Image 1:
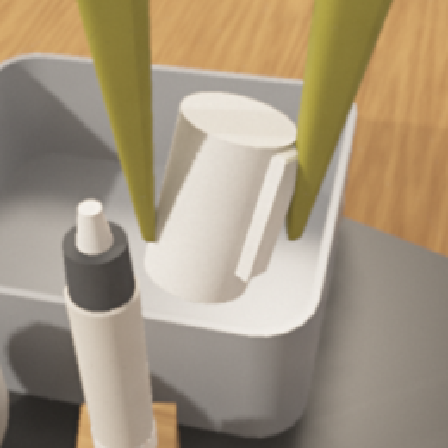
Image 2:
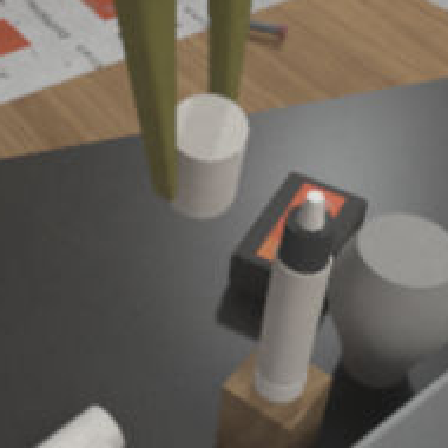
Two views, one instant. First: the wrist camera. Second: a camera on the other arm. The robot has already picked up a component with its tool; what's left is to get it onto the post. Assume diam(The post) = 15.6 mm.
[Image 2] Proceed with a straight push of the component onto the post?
No. Tilt the component's upper end 3 degrees to the left and 18 degrees further from the camera, pivoting on its lower end. Move the component 31.3 mm to the right and 8.2 mm further from the camera. Then slide it straight on.
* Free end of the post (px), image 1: (89, 208)
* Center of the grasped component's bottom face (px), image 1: (196, 272)
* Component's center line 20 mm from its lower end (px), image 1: (223, 175)
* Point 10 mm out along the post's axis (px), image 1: (83, 169)
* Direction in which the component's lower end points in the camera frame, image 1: [-0.21, 0.80, 0.57]
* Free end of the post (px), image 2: (315, 196)
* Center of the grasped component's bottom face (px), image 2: (200, 187)
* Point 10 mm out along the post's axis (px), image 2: (320, 169)
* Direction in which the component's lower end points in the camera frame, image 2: [-0.04, 0.50, 0.86]
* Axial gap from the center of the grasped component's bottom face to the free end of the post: 4.8 mm
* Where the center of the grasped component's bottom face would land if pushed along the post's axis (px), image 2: (199, 200)
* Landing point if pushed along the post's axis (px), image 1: (197, 290)
